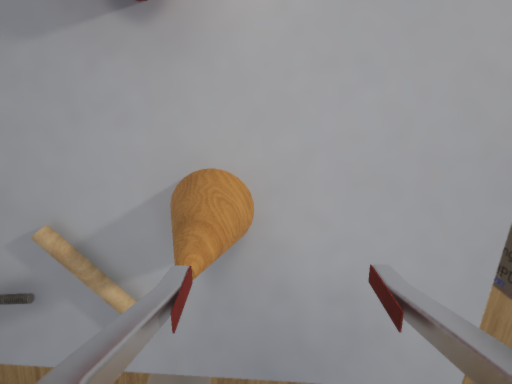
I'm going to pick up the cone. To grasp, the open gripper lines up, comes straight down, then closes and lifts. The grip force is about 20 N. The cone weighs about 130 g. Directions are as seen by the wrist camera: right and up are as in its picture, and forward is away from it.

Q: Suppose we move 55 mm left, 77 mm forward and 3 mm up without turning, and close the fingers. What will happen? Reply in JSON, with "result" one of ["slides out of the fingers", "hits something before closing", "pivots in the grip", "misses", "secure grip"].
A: {"result": "secure grip"}

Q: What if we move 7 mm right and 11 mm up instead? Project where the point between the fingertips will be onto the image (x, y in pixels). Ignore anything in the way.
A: [295, 250]

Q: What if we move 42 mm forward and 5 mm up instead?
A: [275, 248]
